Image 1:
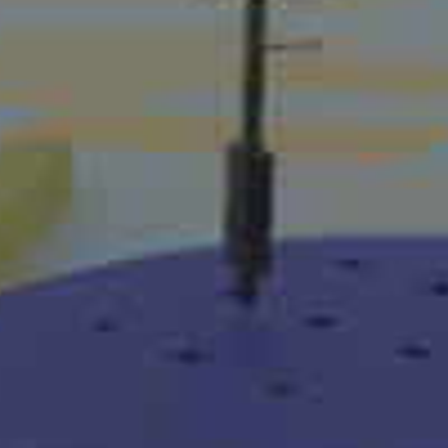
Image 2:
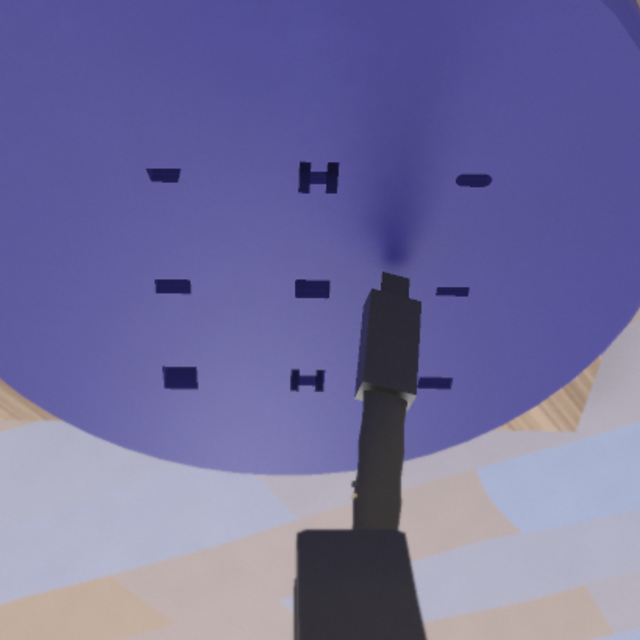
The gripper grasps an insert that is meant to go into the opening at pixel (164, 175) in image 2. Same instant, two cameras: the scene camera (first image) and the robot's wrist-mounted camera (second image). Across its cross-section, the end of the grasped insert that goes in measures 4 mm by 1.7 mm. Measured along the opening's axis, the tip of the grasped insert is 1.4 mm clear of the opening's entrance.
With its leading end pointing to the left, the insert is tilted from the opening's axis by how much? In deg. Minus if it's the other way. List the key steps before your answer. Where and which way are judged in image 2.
Leading end at (394, 278)
30 mm back along its center line: (380, 459)
If it were straight, that would be at (410, 454)
The difference has a component of 29.2 px to the left
At about 8.48 px/mm, that's 29.2 / 8.48 = 3.4 mm
Its tail end leans asin(3.4 / 30) = 7° that way, so its leading end points to the right
Answer: -7

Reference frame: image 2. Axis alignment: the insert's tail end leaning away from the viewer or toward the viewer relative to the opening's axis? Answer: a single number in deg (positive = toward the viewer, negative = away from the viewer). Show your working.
Leading end at (394, 278)
30 mm back along its center line: (380, 459)
If it were straight, that would be at (410, 454)
The difference has a component of 6.6 px away from the viewer
At about 5.14 px/mm, that's 6.6 / 5.14 = 1.3 mm
Its tail end leans asin(1.3 / 30) = 2° that way, so its leading end points toward the viewer
Answer: -2

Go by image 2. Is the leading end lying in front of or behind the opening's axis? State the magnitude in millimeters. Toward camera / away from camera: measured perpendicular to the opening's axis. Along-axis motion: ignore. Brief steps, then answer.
Image 2: leading end at (394, 278), opening at (164, 175)
Image 1: leading end at (245, 301), opening at (282, 388)
Let g be the gap along the axis, d the offset away from image 2's camera, and s the offset to the right in image 2
s ≈ 30.7 mm
In image 2 it looks 9.1 mm out along the axis: 0.62 g + 0.77 d - 0.14 s = 9.1
In image 1 it looks 11.5 mm out along the axis: 0.96 g + 0.17 d + 0.24 s = 11.5
Solving: g = 1.4 mm, d = 16.3 mm
Answer: Behind, 16.3 mm

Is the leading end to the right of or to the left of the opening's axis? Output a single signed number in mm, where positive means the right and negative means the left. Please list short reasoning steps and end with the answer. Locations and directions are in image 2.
Leading end at (394, 278), opening at (164, 175)
Gap along the axis ≈ 1.4 mm
Pushed straight in, it lands at (393, 271)
Its miss has a component of 230.1 px to the right
Scale that way ≈ 7.5 px/mm
Offset = 230.1 / 7.5 = 30.7 mm
Answer: 30.7

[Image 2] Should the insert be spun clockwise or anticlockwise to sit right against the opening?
anticlockwise

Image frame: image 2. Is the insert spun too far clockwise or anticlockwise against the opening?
clockwise
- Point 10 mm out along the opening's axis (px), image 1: (277, 307)
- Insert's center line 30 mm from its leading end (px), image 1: (253, 78)
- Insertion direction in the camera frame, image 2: [0.03, -0.72, 0.69]
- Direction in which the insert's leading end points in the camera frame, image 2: [0.14, -0.75, 0.65]
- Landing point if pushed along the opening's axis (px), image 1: (246, 312)

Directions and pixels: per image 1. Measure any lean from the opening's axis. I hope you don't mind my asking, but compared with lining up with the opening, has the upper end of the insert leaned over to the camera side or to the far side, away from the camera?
Camera side

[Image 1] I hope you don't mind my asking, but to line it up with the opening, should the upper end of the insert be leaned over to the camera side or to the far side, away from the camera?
Far side
